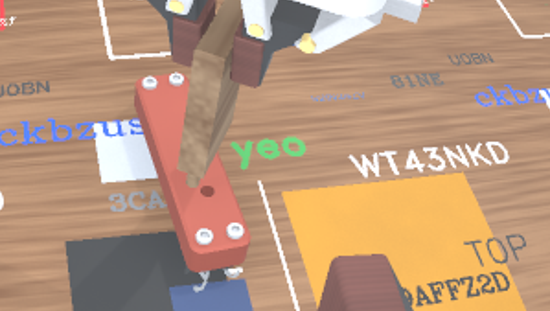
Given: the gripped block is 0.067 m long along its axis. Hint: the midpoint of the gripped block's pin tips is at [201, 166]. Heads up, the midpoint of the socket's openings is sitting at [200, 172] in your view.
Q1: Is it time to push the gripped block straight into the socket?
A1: No. Twist the gripped block 38 deg counterclockwise, as seen from its upper end. Then slide it straight in.

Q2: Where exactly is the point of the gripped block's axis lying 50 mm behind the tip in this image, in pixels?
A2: [219, 65]

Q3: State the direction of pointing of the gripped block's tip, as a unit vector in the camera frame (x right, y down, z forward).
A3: [-0.03, 0.65, 0.76]

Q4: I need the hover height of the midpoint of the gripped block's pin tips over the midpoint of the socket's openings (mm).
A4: 3.5 mm

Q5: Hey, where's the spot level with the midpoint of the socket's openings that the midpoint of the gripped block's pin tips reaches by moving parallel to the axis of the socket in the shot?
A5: [200, 172]

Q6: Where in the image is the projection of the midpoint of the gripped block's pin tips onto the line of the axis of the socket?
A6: [201, 166]
